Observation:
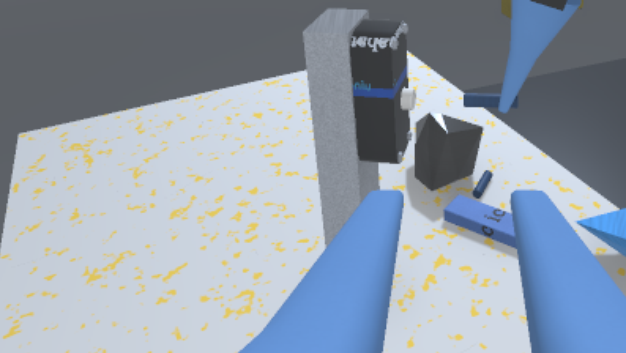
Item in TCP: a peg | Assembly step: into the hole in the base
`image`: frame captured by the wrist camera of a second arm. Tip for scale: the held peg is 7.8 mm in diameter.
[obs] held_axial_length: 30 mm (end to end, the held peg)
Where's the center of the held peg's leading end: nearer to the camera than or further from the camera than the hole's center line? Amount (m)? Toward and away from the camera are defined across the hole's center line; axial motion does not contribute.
Can't tell exactly from this view: somewhere between 0.007 m nearer and 0.011 m further. I'd look again from closer, or from another side.
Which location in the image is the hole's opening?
(413, 99)
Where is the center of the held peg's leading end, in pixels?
(464, 100)
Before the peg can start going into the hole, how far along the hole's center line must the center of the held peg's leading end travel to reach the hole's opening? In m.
0.028 m
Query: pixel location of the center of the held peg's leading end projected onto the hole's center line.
(463, 102)
